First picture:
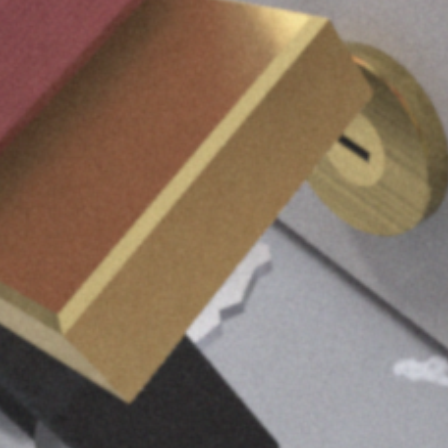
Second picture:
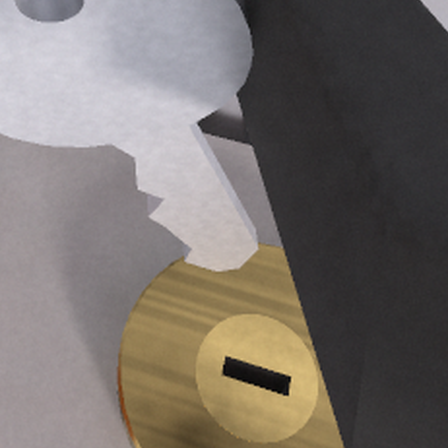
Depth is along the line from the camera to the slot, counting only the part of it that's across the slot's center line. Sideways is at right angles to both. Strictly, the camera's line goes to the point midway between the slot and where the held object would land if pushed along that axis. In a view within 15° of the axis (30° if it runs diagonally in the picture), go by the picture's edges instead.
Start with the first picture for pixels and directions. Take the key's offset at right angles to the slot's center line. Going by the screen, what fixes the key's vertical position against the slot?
Bring it higher
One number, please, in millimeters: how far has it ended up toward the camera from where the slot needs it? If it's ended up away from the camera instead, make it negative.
+1.4 mm
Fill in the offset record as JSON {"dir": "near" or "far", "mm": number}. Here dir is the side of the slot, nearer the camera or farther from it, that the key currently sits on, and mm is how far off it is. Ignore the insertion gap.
{"dir": "near", "mm": 1.4}
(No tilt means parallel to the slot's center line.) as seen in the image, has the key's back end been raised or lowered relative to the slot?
it's been lowered.
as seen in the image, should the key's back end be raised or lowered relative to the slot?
it should be raised.
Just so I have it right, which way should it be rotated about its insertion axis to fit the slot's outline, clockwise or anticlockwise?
Clockwise
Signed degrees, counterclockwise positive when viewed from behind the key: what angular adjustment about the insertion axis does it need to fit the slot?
-19
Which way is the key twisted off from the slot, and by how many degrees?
Counterclockwise, 19°
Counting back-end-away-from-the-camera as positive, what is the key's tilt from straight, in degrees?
-13 degrees
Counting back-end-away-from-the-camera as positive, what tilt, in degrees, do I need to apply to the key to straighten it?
13 degrees
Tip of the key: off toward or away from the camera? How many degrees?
Away, 13°
